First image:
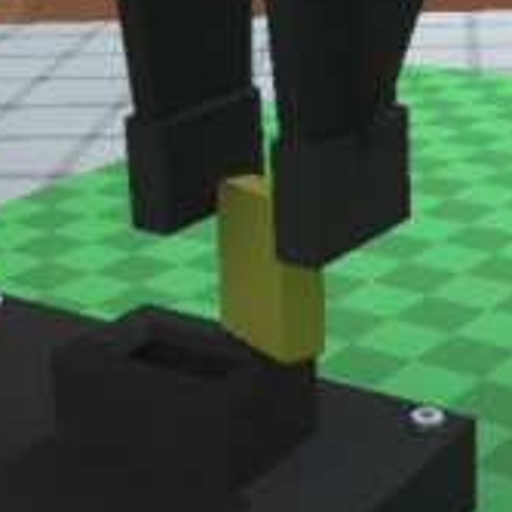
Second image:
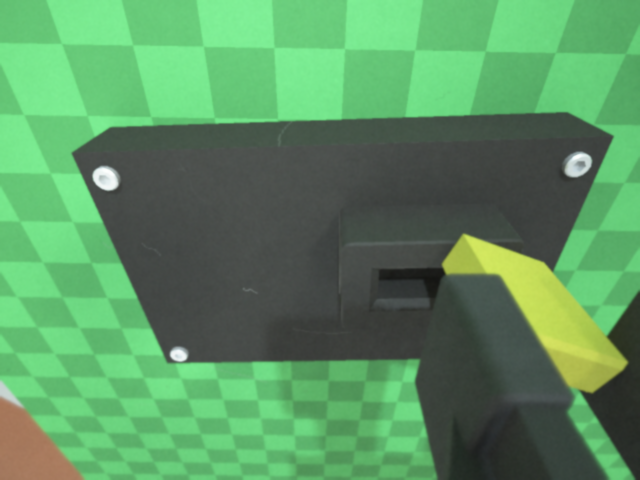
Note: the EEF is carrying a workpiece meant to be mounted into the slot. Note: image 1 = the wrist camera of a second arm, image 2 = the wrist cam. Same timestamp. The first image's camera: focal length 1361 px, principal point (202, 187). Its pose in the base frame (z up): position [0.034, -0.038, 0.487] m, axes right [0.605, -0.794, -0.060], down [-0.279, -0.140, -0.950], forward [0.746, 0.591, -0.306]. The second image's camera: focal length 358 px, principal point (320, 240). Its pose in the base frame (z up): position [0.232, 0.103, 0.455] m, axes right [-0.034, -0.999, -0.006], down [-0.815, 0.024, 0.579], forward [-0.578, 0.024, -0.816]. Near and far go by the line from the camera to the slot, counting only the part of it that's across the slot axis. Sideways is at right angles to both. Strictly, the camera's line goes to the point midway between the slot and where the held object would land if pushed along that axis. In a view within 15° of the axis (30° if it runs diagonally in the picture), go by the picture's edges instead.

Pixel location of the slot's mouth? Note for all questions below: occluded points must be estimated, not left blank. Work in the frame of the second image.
(425, 289)
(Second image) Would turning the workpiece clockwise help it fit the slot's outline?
No.
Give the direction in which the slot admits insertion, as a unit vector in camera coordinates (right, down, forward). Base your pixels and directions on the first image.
[0.06, 0.95, 0.31]
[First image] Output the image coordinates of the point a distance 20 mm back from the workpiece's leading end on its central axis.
(268, 217)
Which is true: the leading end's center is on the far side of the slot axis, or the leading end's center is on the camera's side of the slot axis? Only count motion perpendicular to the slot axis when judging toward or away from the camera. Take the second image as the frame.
camera's side
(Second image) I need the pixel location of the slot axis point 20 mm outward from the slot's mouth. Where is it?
(454, 375)
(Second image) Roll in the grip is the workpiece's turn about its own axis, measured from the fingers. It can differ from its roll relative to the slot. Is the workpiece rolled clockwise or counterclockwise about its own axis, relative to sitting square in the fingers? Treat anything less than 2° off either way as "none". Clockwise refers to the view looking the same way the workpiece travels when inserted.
clockwise
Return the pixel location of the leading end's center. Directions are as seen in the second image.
(490, 260)
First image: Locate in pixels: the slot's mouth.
(181, 349)
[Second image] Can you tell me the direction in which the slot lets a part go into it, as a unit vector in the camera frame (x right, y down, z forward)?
[0.01, -0.58, 0.82]
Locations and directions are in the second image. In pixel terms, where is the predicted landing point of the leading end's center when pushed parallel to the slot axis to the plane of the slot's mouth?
(489, 259)
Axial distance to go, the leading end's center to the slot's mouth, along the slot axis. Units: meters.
0.0005 m
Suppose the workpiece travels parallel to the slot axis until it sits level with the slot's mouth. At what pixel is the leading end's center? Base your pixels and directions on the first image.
(272, 347)
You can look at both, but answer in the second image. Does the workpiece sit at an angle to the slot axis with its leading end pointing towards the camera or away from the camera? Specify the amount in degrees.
away, 2.4°
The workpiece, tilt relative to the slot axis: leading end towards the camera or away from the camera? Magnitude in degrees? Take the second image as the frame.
away, 2.4°
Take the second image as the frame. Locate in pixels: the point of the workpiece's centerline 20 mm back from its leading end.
(543, 341)
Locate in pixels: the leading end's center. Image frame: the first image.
(272, 344)
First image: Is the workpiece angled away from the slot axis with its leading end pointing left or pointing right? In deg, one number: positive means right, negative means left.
-1.0
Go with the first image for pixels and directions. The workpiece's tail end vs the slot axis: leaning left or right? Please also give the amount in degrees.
right, 1.0°
